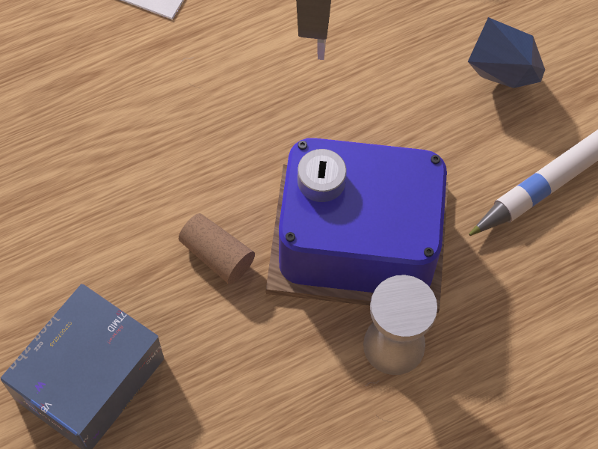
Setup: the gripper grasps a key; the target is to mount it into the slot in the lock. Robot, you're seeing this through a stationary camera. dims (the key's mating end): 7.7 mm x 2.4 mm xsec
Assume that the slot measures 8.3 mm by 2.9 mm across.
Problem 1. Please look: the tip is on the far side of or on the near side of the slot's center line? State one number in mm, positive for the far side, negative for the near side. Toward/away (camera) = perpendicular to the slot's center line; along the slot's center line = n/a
3.7

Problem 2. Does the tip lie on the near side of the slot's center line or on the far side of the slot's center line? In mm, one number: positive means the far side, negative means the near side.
3.7

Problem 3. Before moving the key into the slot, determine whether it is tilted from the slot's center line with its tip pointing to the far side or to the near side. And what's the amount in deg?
far side, 5°

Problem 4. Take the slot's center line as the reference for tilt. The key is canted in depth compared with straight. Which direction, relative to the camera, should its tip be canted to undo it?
Toward the camera

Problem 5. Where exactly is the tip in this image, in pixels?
[321, 56]

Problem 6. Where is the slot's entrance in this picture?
[322, 169]

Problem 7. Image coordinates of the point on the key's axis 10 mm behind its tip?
[321, 42]

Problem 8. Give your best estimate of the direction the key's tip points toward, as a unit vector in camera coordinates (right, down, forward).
[0.00, 0.35, 0.94]

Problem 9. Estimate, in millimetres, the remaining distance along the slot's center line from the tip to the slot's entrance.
76.7 mm

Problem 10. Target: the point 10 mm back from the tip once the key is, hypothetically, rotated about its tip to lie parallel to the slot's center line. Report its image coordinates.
[322, 40]

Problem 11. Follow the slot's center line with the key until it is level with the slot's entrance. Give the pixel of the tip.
[315, 161]
